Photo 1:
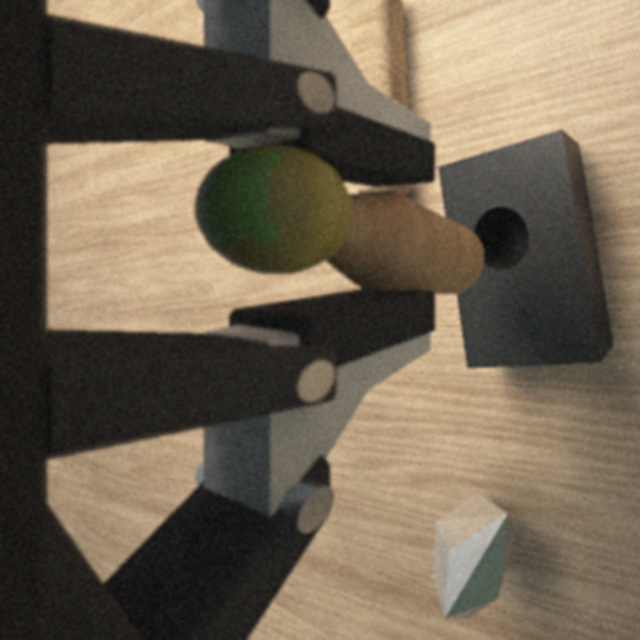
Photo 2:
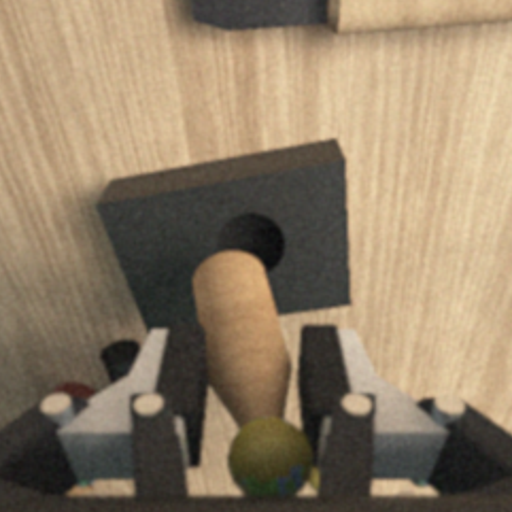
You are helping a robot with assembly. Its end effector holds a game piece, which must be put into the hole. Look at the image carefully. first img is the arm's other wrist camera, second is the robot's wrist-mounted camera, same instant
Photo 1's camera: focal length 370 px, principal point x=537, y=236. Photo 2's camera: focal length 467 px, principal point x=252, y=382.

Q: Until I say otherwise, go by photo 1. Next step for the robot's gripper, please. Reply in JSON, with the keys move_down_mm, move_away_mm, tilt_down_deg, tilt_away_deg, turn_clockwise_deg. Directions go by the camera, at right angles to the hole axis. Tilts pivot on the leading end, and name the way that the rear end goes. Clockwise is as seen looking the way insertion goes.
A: {"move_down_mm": -5.2, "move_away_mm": -2.5, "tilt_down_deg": 10, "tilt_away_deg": 11, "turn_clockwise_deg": 0}
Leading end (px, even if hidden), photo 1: x=451, y=259
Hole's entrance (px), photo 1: x=500, y=238
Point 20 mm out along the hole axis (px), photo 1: x=462, y=238
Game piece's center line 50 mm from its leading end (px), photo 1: x=276, y=209
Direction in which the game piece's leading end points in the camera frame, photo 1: [0.20, 0.18, 0.96]
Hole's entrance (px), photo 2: x=251, y=246
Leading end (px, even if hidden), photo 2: x=229, y=279
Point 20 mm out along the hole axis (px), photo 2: x=251, y=284
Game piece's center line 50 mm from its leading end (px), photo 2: x=270, y=463
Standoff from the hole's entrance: 21.6 mm
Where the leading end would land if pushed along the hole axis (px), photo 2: x=231, y=239
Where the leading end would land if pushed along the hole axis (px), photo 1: x=493, y=255
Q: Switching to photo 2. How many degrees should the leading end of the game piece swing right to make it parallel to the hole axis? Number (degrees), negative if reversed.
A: 11
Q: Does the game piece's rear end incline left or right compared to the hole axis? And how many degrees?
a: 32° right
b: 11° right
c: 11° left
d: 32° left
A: b
